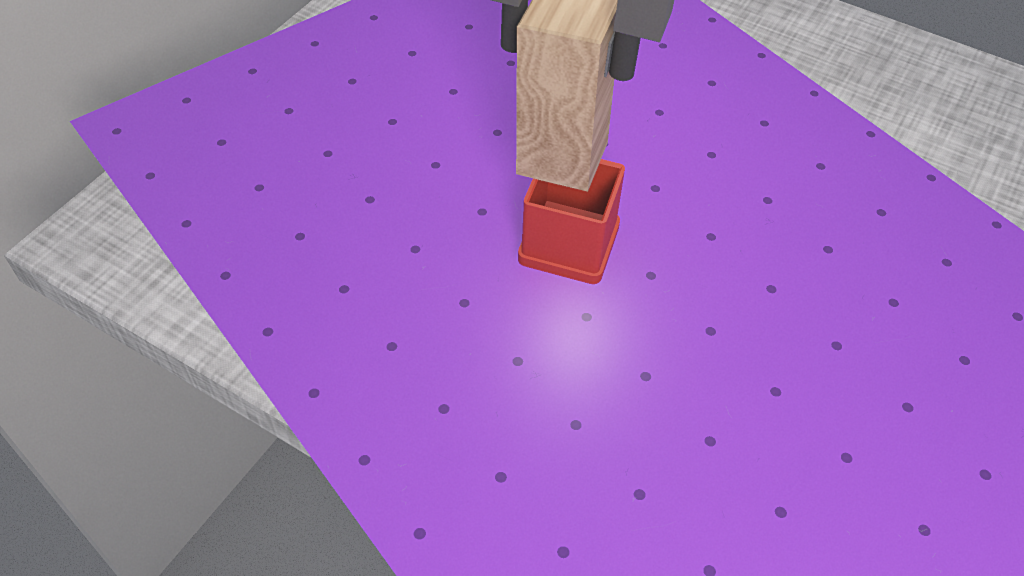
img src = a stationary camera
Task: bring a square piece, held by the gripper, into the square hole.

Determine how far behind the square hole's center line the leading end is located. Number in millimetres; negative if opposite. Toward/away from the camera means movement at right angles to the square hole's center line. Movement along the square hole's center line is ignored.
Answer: 6.5
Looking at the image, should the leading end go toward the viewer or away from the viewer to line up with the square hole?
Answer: Toward
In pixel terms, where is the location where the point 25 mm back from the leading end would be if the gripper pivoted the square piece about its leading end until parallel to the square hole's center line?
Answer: (565, 127)
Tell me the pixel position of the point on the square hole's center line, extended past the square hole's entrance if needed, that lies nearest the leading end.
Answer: (576, 169)
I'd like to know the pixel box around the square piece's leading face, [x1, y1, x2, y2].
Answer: [518, 129, 605, 191]
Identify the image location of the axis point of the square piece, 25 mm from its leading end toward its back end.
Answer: (564, 126)
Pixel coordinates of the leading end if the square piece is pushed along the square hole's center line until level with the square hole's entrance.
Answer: (561, 174)
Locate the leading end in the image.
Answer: (562, 159)
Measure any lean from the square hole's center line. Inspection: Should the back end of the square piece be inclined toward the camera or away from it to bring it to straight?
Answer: The back end should be inclined 1.5° toward the camera.
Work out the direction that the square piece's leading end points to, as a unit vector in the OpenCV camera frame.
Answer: [0.00, 0.63, 0.78]
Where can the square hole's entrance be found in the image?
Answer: (575, 183)
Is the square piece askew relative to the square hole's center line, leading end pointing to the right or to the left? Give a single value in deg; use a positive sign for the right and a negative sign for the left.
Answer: 1.3
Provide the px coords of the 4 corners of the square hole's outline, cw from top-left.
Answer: (550, 150), (620, 167), (601, 219), (528, 200)
